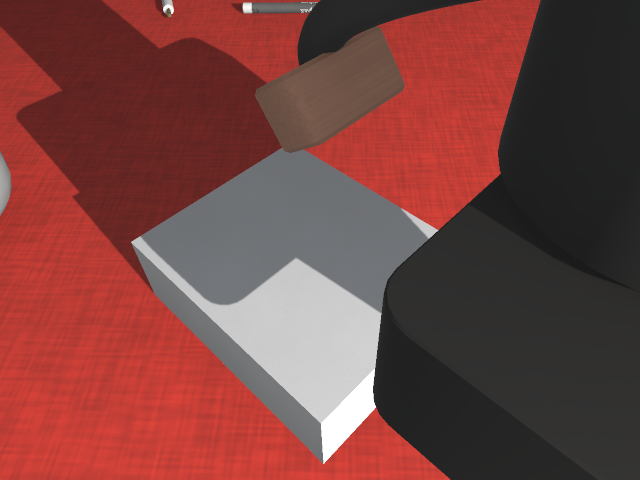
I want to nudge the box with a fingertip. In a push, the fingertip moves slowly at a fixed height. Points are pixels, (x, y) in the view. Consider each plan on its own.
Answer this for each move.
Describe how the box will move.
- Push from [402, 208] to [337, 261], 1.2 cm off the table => It slides along with almost no turn.
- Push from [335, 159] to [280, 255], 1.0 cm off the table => It slides, and turns counterclockwise by about 25° (seen from above).
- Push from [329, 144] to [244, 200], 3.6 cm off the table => It slides, and turns counterclockwise by about 25° (seen from above).
